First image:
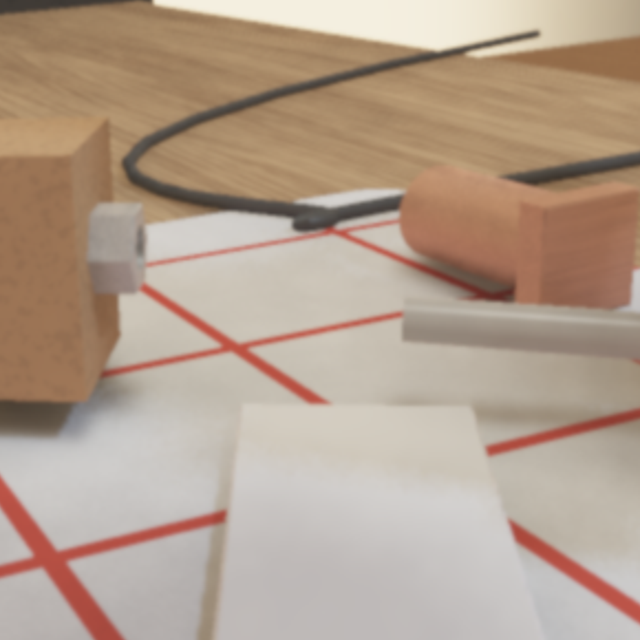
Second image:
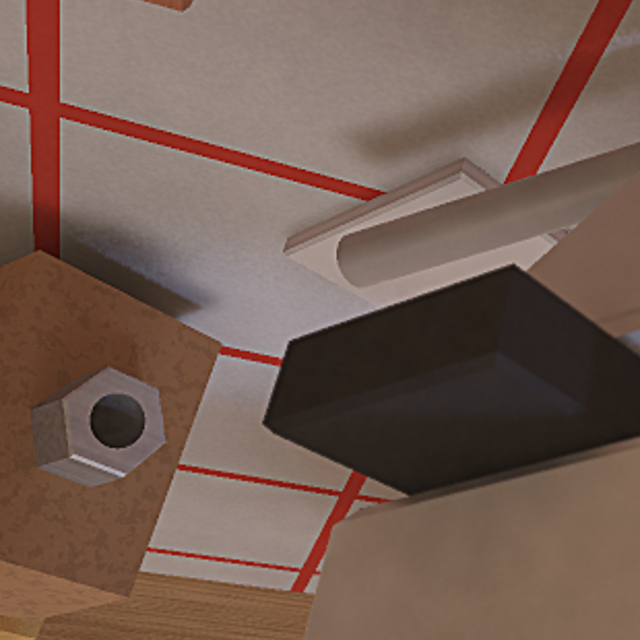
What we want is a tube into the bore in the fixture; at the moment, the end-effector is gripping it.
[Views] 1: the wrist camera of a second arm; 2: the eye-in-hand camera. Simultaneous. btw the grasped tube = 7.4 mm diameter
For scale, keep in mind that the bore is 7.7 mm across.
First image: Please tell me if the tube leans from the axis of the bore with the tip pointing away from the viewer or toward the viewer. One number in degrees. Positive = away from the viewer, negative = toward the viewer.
+5

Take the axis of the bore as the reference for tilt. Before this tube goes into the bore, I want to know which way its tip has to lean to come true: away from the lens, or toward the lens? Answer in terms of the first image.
Toward the lens

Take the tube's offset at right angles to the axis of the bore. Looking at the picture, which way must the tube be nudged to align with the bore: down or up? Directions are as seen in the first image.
Up

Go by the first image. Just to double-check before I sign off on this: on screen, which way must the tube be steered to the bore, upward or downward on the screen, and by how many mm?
Upward, 11.3 mm

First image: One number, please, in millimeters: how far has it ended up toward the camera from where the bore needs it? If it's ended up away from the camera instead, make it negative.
-4.8 mm

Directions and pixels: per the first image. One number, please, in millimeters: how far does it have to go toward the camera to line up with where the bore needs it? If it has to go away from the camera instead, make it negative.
+4.8 mm

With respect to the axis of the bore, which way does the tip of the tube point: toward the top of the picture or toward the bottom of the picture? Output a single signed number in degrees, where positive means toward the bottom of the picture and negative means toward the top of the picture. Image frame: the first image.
-3

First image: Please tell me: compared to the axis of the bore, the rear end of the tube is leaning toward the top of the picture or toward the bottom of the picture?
Down

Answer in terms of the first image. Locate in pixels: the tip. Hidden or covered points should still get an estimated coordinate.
(403, 319)

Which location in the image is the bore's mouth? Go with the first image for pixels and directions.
(140, 248)

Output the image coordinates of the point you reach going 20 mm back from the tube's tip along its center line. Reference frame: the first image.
(535, 328)

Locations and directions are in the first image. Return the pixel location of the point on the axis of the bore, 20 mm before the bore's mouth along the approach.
(262, 248)

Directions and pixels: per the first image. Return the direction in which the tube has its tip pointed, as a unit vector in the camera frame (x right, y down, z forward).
[-0.95, -0.07, 0.31]

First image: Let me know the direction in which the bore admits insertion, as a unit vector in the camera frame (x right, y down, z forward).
[-0.97, -0.01, 0.23]

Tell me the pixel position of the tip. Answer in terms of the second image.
(357, 260)

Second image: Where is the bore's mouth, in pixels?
(118, 420)

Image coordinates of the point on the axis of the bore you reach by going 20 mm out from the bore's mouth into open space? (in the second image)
(216, 387)

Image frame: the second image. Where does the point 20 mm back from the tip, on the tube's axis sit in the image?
(486, 221)

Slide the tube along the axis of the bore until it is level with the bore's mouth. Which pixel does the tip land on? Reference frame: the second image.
(143, 339)

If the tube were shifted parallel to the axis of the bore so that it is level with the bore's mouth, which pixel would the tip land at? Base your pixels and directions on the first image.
(144, 315)
